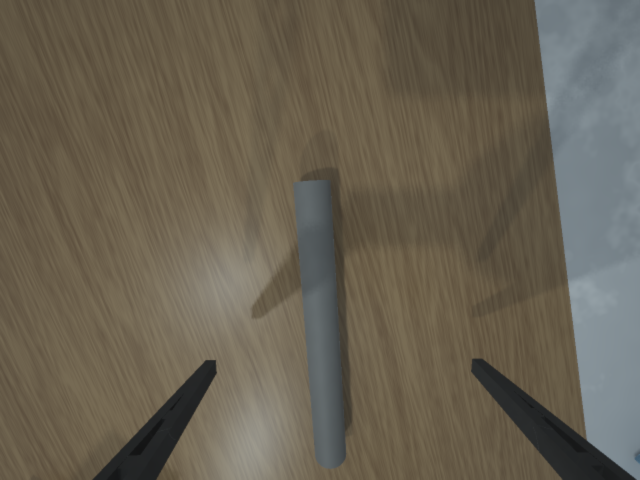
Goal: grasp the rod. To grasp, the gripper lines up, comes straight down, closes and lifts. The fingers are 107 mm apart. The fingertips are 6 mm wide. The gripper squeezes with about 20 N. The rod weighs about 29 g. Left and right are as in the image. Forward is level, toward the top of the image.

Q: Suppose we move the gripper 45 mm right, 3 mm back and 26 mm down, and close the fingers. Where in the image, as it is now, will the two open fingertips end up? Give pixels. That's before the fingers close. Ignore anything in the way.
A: (322, 340) and (529, 339)

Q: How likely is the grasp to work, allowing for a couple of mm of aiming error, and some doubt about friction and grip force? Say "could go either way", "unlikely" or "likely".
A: unlikely

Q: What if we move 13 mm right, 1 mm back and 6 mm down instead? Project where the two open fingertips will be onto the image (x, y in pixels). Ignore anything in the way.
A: (252, 359) and (493, 357)

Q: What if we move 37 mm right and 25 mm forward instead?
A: (305, 310) and (569, 308)

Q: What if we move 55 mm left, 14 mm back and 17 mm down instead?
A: (120, 371) and (338, 370)

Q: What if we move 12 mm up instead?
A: (204, 386) and (489, 384)

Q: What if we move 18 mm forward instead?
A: (213, 326) and (475, 325)

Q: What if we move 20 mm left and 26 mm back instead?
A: (173, 420) and (419, 419)
